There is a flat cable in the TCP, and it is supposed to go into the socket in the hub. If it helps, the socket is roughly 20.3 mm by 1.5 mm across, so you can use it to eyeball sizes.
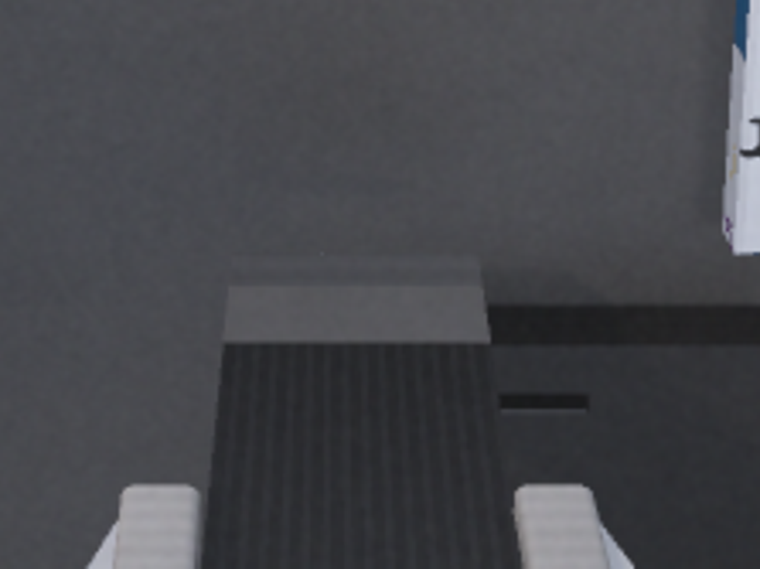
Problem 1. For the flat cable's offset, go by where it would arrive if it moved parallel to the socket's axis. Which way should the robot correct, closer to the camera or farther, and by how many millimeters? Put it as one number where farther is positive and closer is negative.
+18.1 mm

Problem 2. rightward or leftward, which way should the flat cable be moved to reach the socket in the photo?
rightward

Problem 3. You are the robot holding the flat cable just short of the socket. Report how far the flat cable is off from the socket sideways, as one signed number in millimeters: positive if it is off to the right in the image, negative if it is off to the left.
-7.7 mm

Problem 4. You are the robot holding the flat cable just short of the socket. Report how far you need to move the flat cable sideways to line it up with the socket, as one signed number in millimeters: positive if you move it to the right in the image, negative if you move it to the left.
+7.7 mm

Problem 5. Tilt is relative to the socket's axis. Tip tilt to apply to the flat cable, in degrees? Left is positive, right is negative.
+2°
